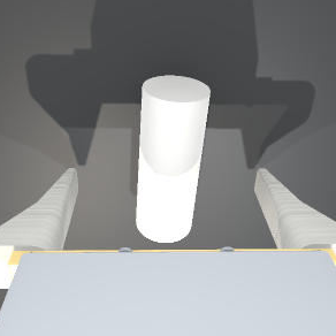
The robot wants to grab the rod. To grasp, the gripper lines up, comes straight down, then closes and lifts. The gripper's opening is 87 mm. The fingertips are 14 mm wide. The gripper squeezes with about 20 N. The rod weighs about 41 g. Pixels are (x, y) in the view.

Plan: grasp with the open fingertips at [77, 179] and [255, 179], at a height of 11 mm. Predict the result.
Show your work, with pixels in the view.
Way in: clear.
The fingers overlap it by 18 mm from their tips.
Width at the pads: 28 mm
Once gripped, the pads press on it head-on.
Weight: about 41 g
Center of mass: [169, 161], 13 mm horizontally from the middle of where it's gripped
The pads can hold that.
Answer: It's held firmly, and lifts cleanly.
